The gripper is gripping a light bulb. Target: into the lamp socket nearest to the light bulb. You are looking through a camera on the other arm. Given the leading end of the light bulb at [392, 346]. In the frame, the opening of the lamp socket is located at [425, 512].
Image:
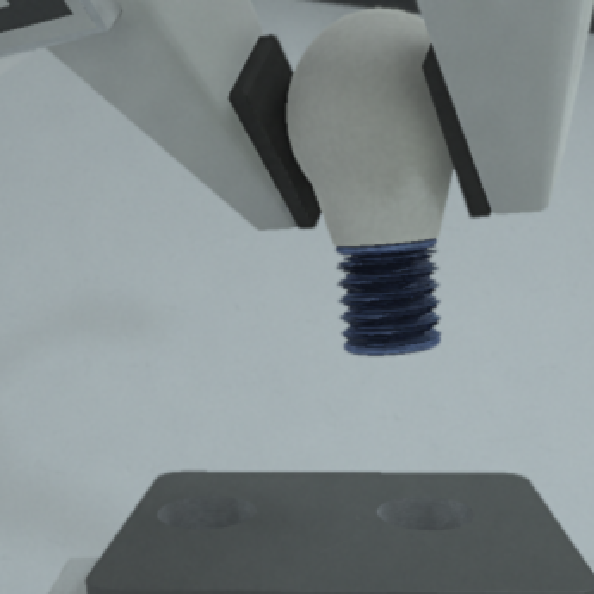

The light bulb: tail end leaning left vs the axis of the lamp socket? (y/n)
Yes

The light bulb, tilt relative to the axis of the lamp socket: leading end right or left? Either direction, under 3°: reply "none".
Right

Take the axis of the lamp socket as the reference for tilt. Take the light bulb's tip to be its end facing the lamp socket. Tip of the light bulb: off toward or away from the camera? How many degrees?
Away, 2°

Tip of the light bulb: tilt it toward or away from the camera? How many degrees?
Toward, 2°

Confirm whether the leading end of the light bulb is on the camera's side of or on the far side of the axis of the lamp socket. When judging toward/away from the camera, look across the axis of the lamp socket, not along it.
Camera's side

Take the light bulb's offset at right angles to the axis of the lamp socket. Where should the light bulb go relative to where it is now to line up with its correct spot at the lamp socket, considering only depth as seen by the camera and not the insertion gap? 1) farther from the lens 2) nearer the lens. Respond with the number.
1

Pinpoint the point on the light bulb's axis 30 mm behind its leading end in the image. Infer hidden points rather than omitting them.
[375, 60]

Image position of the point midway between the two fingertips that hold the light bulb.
[401, 195]

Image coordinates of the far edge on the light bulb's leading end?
[393, 338]

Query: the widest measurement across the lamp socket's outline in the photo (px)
98 px

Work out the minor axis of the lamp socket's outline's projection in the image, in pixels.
33 px

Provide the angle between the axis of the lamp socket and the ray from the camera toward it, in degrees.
70°

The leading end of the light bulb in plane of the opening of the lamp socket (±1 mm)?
No

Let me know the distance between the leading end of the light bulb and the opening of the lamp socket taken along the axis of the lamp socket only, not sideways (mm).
23.2 mm

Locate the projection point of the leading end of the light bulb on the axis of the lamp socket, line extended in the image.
[433, 339]

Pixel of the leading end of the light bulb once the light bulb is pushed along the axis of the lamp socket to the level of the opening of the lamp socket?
[387, 528]
